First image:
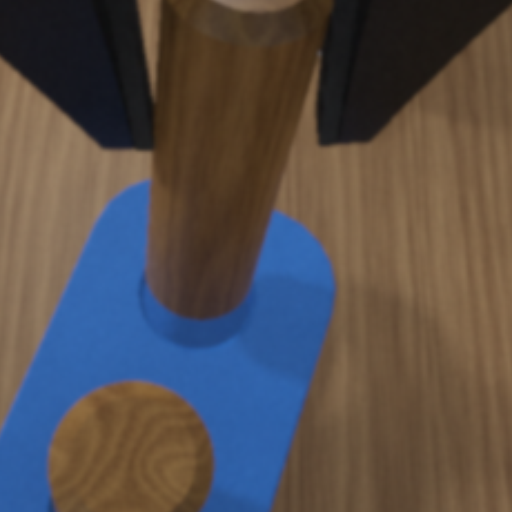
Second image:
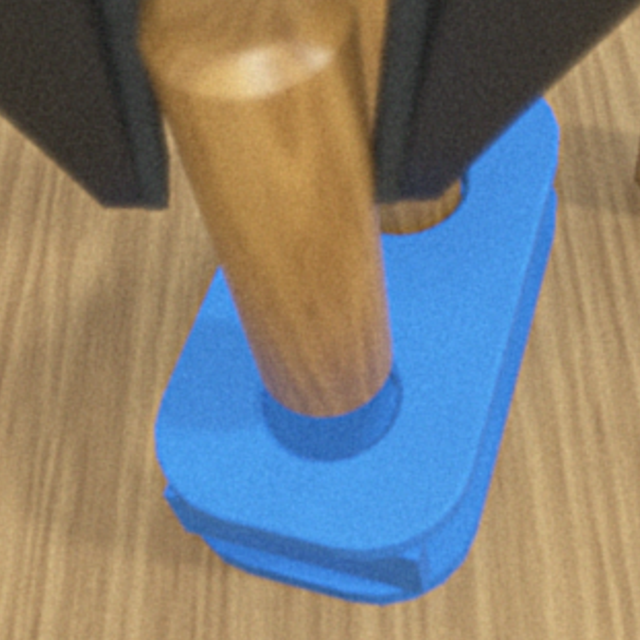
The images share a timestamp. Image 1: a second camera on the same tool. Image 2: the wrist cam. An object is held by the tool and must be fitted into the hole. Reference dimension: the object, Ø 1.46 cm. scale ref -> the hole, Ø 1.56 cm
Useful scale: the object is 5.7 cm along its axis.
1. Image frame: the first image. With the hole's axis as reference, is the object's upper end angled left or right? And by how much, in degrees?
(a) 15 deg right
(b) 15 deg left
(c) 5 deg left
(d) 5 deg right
c
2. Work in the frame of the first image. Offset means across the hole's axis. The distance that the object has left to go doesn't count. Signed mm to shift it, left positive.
-1 mm
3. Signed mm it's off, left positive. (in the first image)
1 mm
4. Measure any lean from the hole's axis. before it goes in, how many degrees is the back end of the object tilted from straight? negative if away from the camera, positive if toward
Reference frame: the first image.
-5°
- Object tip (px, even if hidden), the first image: (198, 276)
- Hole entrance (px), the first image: (198, 294)
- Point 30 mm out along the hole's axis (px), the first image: (230, 210)
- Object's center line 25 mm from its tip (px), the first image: (215, 177)
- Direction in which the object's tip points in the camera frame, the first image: [-0.11, 0.48, 0.87]
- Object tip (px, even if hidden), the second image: (326, 360)
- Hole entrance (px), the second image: (327, 394)
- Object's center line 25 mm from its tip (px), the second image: (298, 244)
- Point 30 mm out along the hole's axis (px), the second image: (281, 235)
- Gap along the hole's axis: 0.7 cm
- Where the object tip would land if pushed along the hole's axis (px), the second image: (335, 394)
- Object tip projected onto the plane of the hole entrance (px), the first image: (192, 293)
